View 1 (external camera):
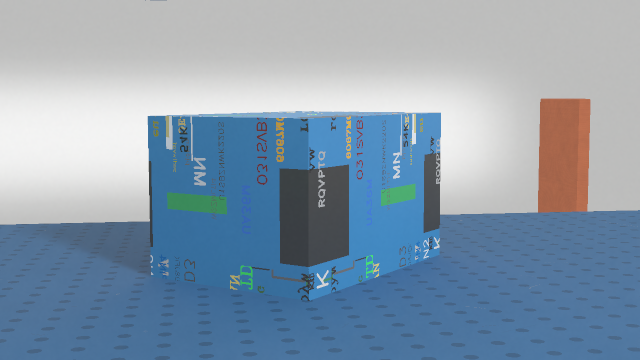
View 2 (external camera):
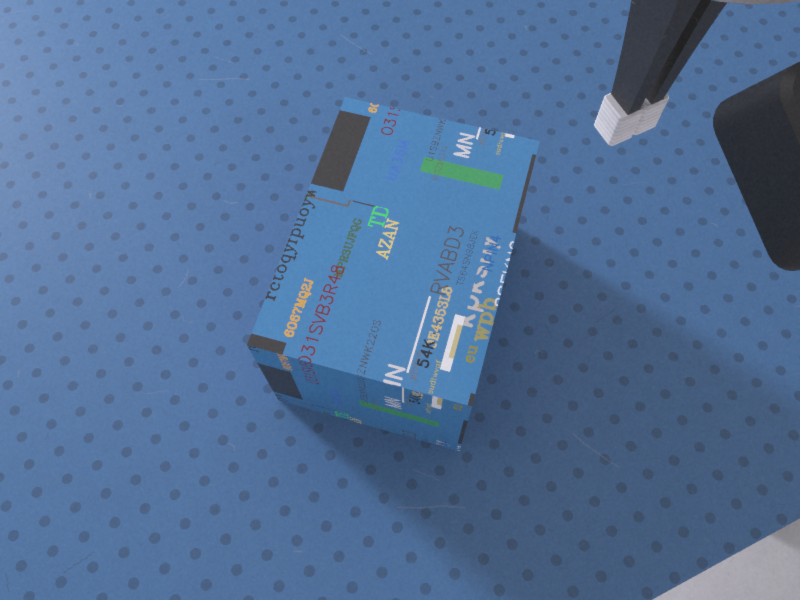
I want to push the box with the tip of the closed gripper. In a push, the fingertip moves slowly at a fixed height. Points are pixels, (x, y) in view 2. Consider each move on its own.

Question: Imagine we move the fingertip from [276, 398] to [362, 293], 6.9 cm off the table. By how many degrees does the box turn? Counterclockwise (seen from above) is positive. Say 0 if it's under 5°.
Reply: 0

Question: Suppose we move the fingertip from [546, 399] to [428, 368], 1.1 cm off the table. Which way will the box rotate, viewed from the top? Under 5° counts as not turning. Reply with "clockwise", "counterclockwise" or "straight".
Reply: clockwise

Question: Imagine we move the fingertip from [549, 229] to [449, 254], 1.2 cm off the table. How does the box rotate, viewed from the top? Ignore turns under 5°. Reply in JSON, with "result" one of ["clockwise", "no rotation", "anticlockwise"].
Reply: {"result": "anticlockwise"}

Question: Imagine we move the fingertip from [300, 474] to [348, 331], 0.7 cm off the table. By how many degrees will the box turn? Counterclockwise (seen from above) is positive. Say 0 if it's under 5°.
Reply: -15

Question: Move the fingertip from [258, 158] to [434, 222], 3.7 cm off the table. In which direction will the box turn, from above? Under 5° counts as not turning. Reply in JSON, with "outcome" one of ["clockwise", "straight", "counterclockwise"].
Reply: {"outcome": "clockwise"}

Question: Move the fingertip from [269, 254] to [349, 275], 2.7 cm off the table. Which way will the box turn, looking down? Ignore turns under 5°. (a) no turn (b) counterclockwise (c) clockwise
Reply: a

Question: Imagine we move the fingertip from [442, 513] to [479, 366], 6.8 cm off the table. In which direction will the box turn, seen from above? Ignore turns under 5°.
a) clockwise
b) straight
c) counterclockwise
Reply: c

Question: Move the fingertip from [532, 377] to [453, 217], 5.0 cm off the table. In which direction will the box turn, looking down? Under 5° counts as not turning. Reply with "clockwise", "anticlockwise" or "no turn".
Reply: anticlockwise

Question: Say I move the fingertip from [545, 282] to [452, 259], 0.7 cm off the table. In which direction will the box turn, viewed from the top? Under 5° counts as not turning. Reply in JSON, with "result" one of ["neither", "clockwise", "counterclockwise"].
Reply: {"result": "counterclockwise"}

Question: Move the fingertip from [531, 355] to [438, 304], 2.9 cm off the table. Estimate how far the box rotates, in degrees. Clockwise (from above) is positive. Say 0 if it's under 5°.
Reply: 0

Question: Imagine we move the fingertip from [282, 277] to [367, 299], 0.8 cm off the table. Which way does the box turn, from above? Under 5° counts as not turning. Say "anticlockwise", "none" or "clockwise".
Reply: none

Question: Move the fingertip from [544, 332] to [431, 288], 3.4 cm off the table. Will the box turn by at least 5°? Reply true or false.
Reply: false

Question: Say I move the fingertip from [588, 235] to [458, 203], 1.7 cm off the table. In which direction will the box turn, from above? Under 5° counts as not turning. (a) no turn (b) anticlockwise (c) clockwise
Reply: b

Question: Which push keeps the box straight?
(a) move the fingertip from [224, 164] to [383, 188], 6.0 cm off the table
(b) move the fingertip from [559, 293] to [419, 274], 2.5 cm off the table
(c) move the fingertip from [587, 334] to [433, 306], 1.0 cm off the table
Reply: (c)
